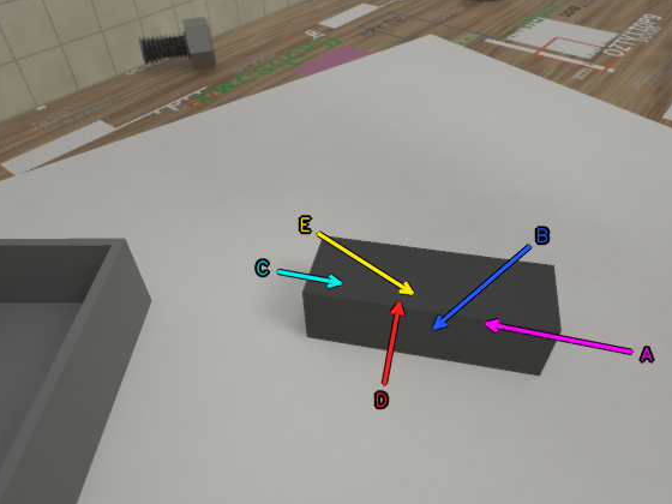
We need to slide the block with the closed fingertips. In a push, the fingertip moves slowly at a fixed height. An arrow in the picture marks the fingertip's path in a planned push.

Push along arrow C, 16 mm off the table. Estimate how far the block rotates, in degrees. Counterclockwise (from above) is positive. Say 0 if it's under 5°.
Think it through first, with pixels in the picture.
The push goes from (278, 271) to (339, 282).
In the picture, it goes mostly right.
The center of mass is at (426, 302). Projected to the push's height, it's at (427, 298).
The push's line passes through the center of mass.
Pushing right, through the center of mass, slides it with almost no turn.
Answer: 0
